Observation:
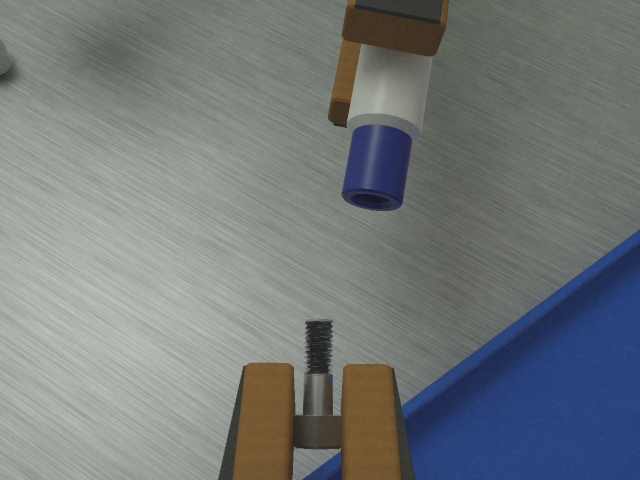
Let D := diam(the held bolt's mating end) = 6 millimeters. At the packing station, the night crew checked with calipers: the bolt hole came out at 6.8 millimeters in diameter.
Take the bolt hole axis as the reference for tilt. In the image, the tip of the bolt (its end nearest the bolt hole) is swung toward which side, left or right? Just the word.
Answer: left

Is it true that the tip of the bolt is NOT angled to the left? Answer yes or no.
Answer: no

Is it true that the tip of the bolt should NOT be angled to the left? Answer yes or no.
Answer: yes

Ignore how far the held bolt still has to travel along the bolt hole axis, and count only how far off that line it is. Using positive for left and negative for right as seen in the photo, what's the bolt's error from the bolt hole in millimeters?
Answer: +6.2 mm

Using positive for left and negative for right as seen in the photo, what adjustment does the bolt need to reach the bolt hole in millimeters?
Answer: -6.2 mm

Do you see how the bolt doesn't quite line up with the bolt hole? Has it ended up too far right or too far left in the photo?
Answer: It's ended up too far left.

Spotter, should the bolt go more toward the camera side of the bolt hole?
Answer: Yes
